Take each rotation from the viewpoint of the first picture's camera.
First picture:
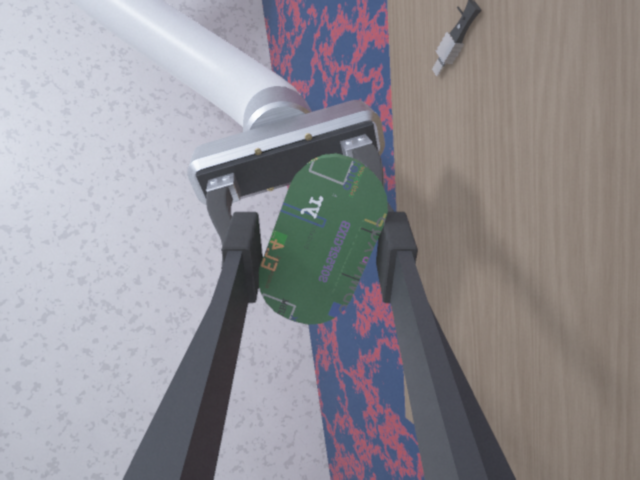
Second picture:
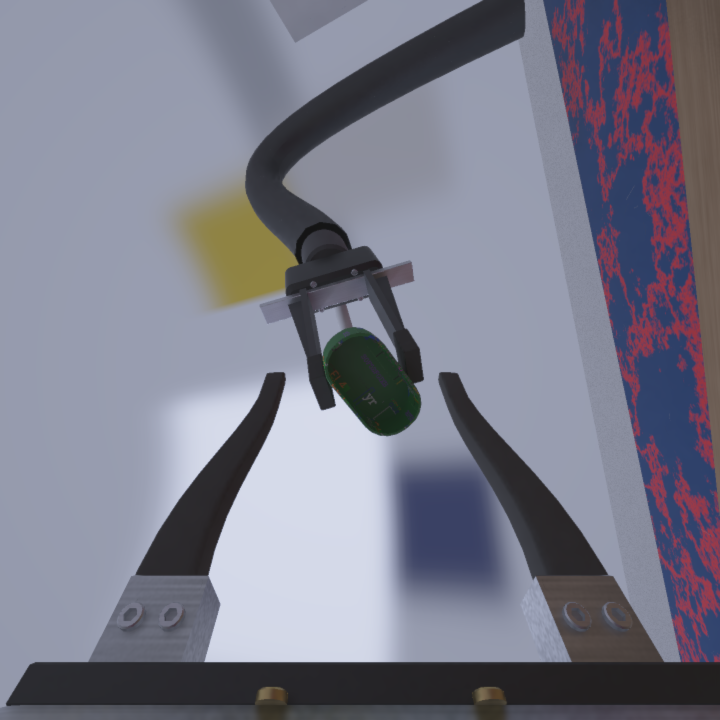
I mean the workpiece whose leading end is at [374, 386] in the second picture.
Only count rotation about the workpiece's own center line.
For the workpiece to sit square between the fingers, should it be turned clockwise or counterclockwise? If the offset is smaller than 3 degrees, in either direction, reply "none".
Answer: counterclockwise

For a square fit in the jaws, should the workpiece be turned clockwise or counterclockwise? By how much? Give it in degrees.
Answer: counterclockwise, 21.1 degrees
